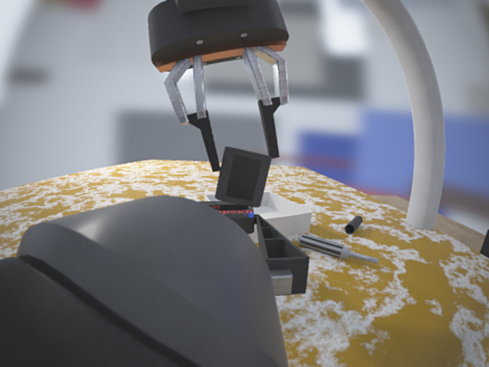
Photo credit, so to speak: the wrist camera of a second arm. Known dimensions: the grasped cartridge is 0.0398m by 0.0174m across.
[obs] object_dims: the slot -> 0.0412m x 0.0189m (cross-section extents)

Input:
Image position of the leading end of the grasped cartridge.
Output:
x=237, y=201

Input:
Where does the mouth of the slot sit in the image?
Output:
x=227, y=207

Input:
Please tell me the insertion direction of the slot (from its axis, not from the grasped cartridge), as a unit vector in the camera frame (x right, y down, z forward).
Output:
[0.00, 0.98, 0.18]

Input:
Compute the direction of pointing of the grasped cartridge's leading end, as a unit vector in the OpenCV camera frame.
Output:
[-0.22, 0.97, 0.14]

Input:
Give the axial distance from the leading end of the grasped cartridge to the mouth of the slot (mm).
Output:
12.3 mm

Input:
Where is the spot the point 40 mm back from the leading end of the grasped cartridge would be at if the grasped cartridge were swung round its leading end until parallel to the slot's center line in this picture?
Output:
x=236, y=154

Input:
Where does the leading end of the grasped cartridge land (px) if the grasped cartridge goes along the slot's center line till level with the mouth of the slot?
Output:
x=237, y=215

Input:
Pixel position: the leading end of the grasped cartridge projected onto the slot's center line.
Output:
x=227, y=195

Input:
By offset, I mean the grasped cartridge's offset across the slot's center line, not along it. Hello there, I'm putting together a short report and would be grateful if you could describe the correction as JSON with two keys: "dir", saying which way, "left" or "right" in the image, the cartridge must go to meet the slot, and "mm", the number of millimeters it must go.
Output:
{"dir": "left", "mm": 8.8}

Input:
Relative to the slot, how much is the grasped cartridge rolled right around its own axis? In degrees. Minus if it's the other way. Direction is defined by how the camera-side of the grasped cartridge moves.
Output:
2

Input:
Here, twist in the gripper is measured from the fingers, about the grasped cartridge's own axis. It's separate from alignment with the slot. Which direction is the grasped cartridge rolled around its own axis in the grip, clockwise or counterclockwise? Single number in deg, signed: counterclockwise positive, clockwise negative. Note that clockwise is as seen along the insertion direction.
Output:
-3

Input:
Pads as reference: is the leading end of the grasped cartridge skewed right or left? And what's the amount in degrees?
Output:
Left, 25°

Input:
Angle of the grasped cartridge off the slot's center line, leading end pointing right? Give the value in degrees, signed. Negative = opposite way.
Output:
-13

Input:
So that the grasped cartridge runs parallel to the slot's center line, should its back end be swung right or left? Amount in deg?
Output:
Left, 13°

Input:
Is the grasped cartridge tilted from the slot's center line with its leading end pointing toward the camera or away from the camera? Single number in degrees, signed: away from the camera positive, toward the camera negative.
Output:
-1

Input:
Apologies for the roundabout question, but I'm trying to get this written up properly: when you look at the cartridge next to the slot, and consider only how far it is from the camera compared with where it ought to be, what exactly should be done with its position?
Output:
Move it farther from the camera
